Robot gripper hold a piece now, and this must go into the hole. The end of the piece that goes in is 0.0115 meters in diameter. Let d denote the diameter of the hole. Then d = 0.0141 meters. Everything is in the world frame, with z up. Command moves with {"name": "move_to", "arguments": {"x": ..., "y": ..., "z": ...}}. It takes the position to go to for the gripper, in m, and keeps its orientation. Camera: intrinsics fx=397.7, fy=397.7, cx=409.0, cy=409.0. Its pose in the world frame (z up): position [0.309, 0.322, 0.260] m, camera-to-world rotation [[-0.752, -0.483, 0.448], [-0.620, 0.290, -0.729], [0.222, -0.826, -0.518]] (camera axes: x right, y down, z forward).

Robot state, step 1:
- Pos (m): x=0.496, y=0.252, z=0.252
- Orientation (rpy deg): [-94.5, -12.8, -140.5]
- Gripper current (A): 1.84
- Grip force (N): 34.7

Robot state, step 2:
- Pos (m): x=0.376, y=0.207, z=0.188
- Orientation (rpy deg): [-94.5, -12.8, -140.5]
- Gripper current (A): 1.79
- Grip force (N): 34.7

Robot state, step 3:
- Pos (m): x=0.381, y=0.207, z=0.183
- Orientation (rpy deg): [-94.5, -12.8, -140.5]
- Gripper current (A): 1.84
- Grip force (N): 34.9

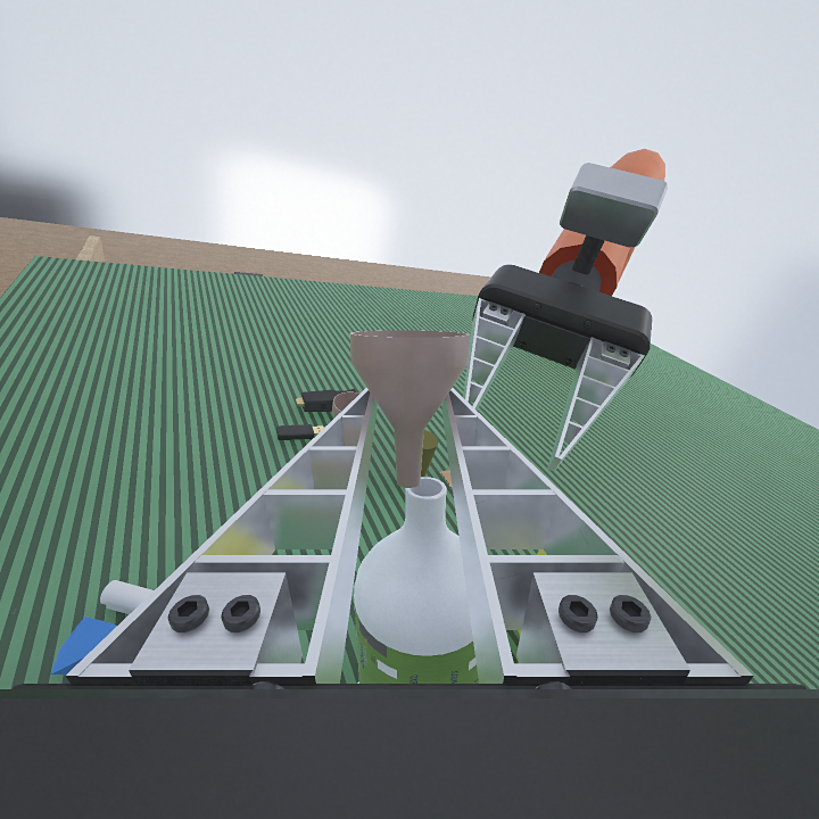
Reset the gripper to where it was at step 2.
{"name": "move_to", "arguments": {"x": 0.376, "y": 0.207, "z": 0.188}}
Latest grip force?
34.9 N
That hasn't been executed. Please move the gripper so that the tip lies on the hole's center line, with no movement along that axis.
{"name": "move_to", "arguments": {"x": 0.383, "y": 0.193, "z": 0.182}}
